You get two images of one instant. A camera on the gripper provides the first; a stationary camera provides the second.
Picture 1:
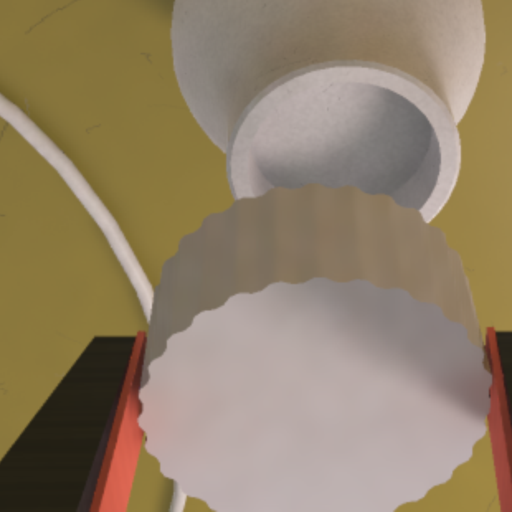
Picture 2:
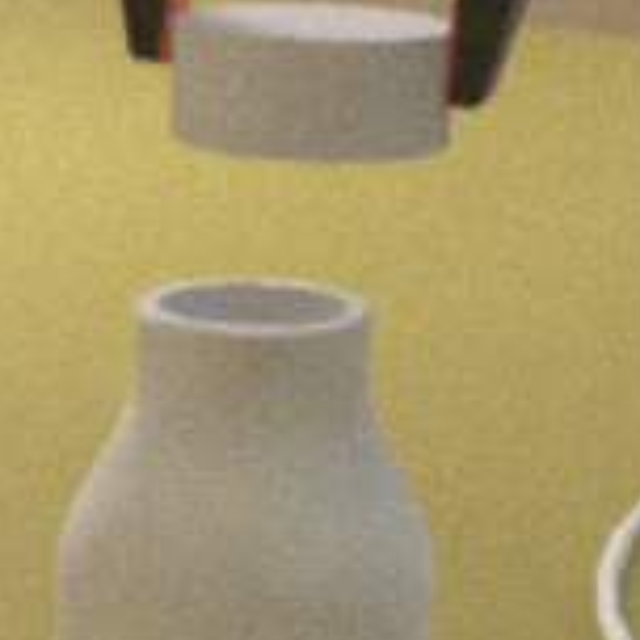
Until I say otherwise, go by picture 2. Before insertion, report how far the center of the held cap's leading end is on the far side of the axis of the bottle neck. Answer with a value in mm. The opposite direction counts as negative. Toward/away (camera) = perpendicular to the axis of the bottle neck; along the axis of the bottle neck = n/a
5.2
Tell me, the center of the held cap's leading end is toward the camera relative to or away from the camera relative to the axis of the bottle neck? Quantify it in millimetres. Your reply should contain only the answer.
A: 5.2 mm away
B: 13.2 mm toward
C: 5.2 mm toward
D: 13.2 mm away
A
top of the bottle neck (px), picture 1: (345, 166)
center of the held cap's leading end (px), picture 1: (313, 312)
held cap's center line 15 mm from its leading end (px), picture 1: (317, 392)
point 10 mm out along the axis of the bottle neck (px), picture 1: (349, 203)
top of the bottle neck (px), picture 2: (253, 304)
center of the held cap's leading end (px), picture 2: (308, 138)
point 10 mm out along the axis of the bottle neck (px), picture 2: (255, 242)
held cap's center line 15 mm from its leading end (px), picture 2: (313, 43)
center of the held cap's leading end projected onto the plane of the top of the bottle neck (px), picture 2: (302, 298)
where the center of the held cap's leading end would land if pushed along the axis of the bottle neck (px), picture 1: (306, 204)
